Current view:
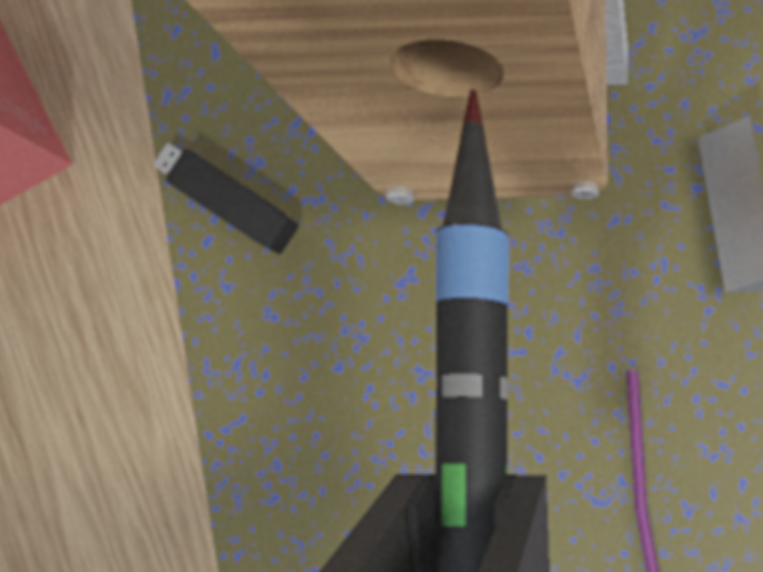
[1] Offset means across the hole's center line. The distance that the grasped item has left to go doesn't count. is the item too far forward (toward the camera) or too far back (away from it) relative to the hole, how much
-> too far back, 3.0 mm

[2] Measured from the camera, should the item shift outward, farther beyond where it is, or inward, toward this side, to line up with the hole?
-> Inward

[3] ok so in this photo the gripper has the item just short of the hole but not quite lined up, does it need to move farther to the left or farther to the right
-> farther to the left

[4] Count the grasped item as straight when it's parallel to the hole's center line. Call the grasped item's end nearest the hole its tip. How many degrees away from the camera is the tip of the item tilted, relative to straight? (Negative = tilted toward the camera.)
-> -2°

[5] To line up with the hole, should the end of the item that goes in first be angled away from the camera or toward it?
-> away
